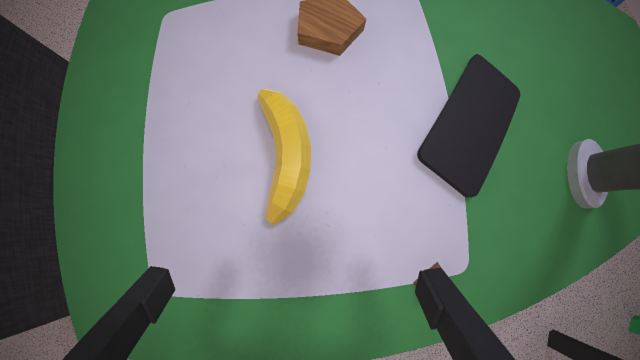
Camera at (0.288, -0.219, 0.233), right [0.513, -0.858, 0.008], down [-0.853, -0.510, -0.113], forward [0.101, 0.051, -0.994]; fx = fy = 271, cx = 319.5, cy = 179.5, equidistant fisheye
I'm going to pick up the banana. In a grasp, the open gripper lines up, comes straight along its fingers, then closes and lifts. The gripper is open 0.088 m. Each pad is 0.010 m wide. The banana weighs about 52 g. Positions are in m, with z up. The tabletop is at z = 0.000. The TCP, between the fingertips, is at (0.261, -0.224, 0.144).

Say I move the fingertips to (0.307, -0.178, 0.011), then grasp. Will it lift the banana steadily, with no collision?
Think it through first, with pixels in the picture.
Open fingertips: (237, 166) and (340, 164)
Their height above the table: 0.011 m
Way in: clear.
The fingers overlap it by 0.018 m from their tips.
Width at the pads: 0.030 m
Once gripped, the pads press on it about 5° from head-on.
Weight: about 52 g
Center of mass: (286, 149)
The pads can hold that.
Answer: Yes

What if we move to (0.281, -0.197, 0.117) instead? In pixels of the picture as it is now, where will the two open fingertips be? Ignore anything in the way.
(176, 199) and (367, 197)

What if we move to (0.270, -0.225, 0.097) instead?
(225, 246) and (395, 244)
